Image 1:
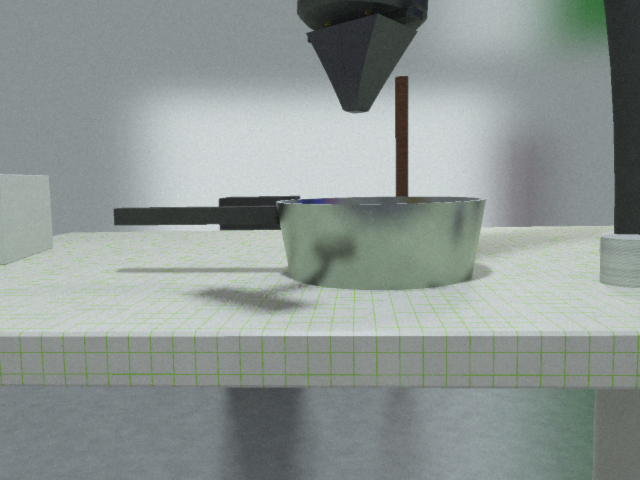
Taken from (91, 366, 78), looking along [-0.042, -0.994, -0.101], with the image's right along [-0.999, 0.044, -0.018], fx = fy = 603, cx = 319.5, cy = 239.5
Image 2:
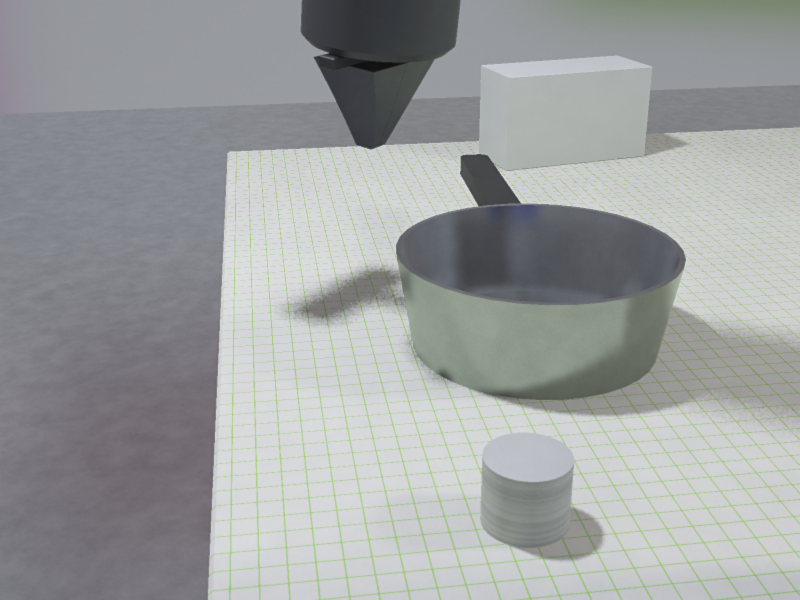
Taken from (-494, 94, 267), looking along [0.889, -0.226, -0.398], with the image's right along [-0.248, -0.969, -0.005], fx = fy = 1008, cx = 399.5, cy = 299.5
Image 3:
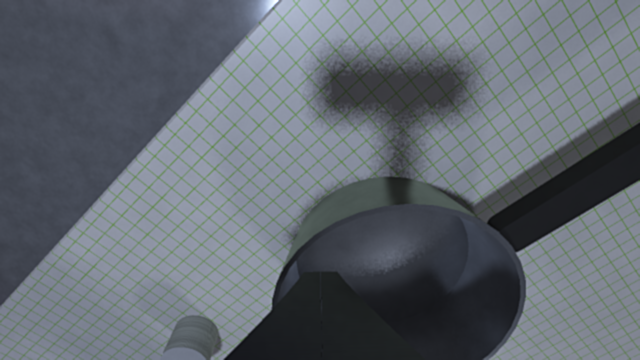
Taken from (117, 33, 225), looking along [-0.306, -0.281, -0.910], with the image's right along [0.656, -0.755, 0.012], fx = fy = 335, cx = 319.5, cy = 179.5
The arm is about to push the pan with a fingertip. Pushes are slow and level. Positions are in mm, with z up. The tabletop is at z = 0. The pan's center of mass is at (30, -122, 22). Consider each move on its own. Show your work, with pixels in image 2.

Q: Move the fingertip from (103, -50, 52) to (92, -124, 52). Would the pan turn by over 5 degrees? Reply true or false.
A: Center of mass: (532, 302)
Path: (387, 227) to (501, 222)
Looking along the push, its line passes 62 mm left of the center of mass.
Pushing on the left turns it clockwise.
Answer: true

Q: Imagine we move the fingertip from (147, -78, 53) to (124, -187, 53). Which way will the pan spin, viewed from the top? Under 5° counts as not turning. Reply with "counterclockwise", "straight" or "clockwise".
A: Center of mass: (532, 302)
Path: (412, 202) to (573, 199)
Looking along the push, its line passes 106 mm left of the center of mass.
Pushing on the left turns it clockwise.
Answer: clockwise
